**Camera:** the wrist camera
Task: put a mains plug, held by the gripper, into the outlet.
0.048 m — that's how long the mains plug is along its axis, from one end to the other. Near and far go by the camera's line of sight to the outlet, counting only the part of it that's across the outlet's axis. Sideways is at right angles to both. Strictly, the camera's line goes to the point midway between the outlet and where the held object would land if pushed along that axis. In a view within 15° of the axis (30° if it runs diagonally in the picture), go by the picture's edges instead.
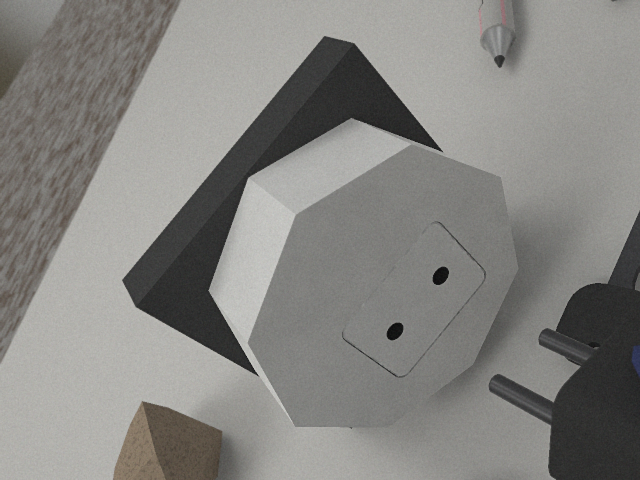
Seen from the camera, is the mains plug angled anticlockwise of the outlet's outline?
No
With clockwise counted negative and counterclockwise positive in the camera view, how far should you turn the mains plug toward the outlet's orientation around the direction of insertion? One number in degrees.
+33°
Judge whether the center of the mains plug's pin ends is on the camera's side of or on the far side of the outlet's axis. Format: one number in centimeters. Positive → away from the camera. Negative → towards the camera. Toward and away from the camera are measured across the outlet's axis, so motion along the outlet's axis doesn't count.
0.02
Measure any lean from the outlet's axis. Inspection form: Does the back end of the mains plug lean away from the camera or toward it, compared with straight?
The back end leans 9° away from the camera.
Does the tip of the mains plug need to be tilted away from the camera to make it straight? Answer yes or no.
yes
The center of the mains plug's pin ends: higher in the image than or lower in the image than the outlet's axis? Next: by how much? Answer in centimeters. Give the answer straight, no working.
0.41 cm higher
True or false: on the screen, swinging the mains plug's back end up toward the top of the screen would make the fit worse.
True
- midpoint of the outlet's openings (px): x=417, y=303
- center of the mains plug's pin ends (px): x=518, y=358
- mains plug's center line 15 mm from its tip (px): x=582, y=389
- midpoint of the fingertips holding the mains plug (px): x=636, y=412
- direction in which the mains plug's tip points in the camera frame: [-0.66, -0.31, 0.68]
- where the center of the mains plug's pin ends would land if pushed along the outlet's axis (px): x=427, y=291
